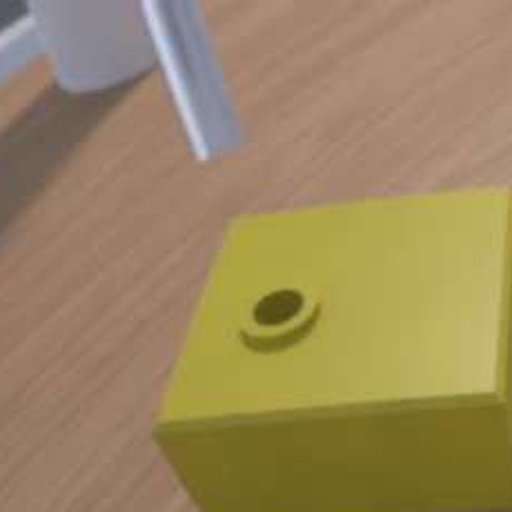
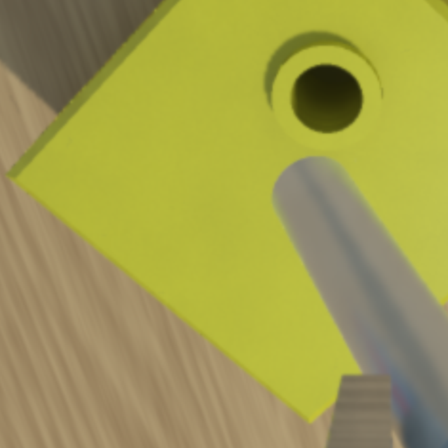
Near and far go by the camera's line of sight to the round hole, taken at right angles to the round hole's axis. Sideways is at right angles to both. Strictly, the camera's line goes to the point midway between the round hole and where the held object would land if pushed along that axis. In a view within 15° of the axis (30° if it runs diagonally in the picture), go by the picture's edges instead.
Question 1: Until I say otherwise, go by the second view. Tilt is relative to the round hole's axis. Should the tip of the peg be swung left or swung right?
It should be swung right.
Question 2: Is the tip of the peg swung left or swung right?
It's swung left.
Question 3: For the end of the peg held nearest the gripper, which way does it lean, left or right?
right
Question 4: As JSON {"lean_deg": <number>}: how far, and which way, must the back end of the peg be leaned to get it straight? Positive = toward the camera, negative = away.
{"lean_deg": 2}
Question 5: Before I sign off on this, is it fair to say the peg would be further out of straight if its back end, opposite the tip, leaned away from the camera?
Yes
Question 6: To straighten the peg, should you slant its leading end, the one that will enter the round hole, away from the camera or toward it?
away
